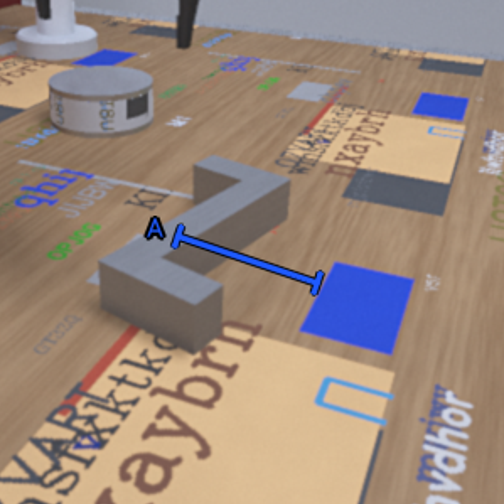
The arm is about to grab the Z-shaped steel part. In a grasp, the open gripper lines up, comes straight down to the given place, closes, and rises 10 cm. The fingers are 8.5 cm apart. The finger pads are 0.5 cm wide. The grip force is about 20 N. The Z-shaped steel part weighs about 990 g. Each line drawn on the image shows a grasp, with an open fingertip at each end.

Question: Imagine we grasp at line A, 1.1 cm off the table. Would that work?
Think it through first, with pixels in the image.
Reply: Open fingertips: (177, 236) and (317, 283)
Way in: clear.
The fingers overlap it by 1.7 cm from their tips.
Width at the pads: 2.0 cm
Once gripped, the pads press on it head-on.
Weight: about 990 g
Center of mass: (205, 237), 0.3 cm horizontally from the middle of where it's gripped
The pads can hold that.
Answer: Yes
